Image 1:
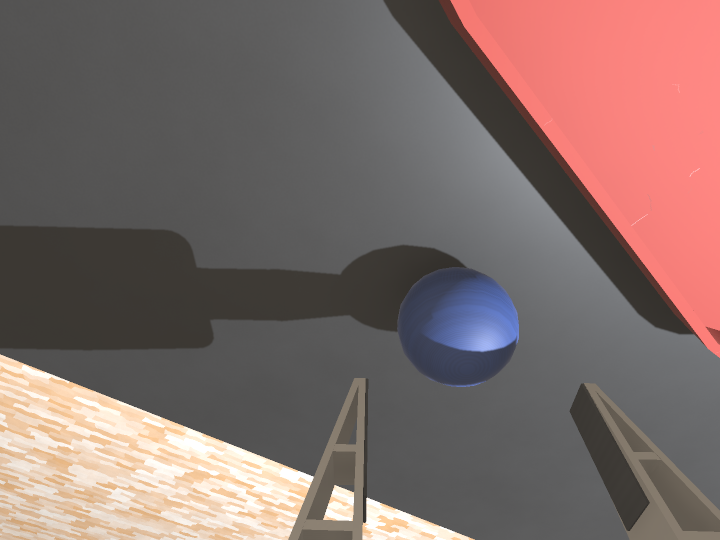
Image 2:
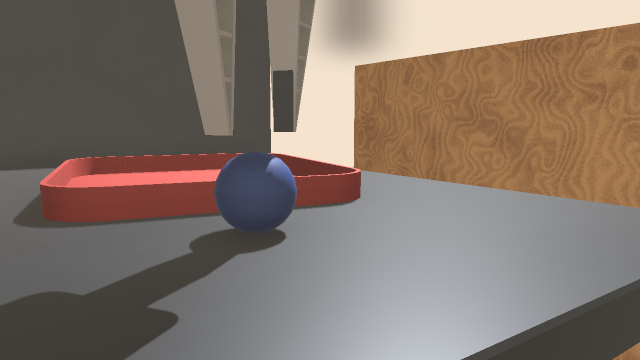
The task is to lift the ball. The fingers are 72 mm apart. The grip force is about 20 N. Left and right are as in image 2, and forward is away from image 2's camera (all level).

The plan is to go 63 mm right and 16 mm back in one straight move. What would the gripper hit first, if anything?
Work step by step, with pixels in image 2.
Path of the gripper's tip: (256, 133) to (364, 134)
Height above the table: 60 mm to 60 mm
Nothing is in the way.
Answer: Nothing
